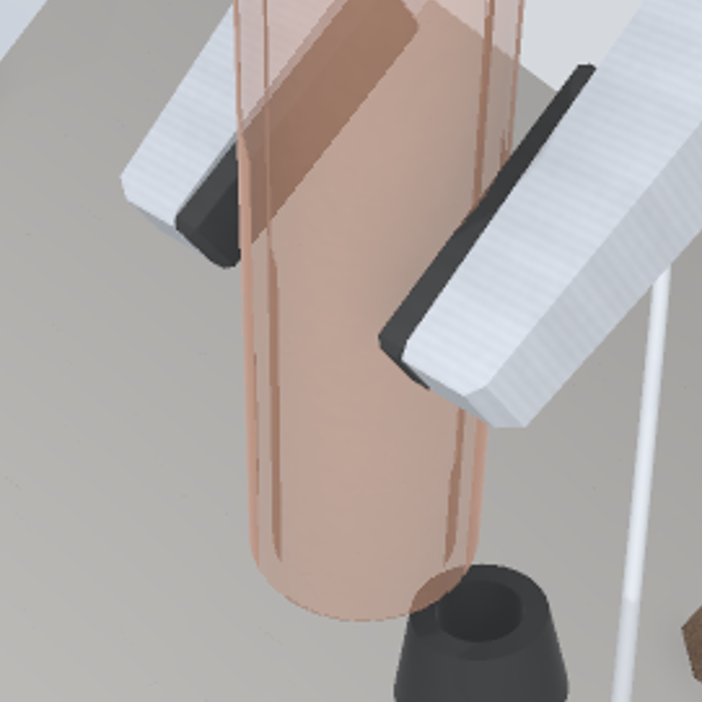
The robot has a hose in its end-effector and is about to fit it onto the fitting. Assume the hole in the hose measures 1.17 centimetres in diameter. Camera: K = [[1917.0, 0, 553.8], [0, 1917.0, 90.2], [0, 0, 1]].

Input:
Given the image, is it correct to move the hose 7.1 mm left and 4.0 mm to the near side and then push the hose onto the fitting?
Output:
Not yet. That move goes the wrong way. Swing the hose's tail end 3° left and 11° to the far side, pivoting on its leading end. Move the hose 7.1 mm right and 4.0 mm to the near side. Then slide it straight on.
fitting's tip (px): (479, 610)
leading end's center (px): (364, 528)
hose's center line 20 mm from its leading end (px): (371, 303)
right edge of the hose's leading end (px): (479, 526)
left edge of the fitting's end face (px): (409, 614)
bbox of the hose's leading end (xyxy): [248, 442, 478, 623]
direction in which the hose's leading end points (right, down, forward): [-0.08, 0.79, 0.61]
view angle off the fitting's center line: 48°
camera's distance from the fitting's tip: 12.6 cm
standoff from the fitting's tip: 3.8 mm
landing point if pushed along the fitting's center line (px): (367, 574)
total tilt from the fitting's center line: 12°
